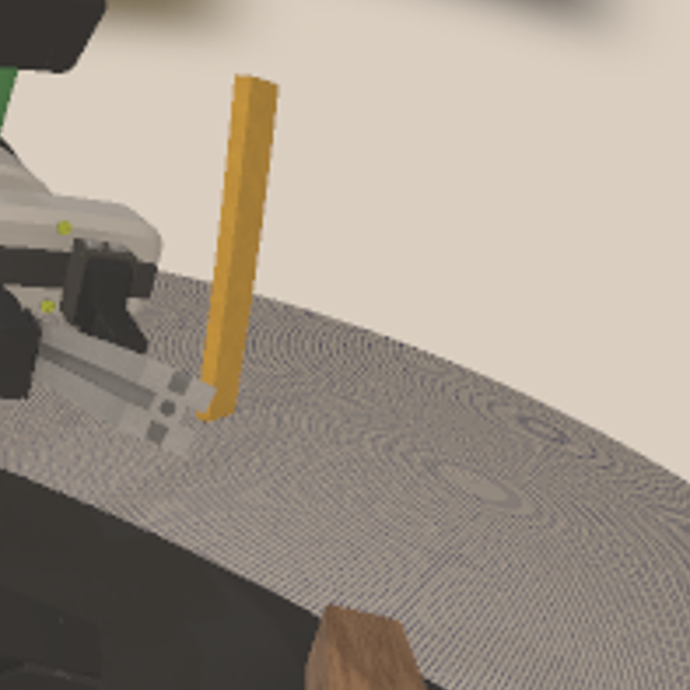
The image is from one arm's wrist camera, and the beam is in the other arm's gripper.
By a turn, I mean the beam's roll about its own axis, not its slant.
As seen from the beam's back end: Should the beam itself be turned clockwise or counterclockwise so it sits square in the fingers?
Clockwise

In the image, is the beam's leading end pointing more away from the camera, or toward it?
Toward

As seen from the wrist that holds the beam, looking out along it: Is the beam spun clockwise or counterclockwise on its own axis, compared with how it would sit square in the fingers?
Counterclockwise

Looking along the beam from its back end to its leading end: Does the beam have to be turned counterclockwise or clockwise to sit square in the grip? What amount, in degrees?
Clockwise, 17°

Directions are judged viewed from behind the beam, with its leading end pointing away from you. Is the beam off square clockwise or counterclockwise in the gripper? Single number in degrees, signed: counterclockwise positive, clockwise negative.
17
